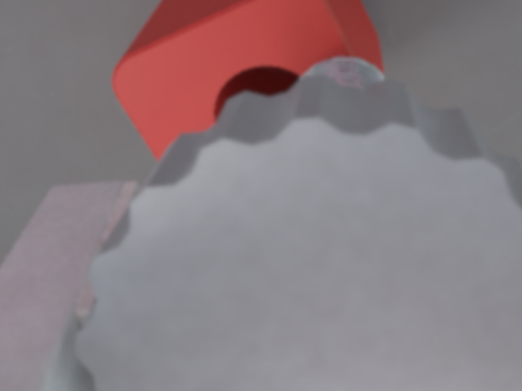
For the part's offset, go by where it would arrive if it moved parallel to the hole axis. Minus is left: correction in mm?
-14.4 mm
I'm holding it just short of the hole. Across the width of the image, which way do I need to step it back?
To the left.
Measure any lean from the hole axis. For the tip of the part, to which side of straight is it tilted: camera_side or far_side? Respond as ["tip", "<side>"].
["tip", "far_side"]
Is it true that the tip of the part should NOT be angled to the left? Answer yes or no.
no
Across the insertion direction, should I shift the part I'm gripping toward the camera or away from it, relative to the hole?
I should shift it away from the camera.
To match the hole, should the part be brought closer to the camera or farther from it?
Farther
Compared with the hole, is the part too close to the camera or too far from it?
Too close
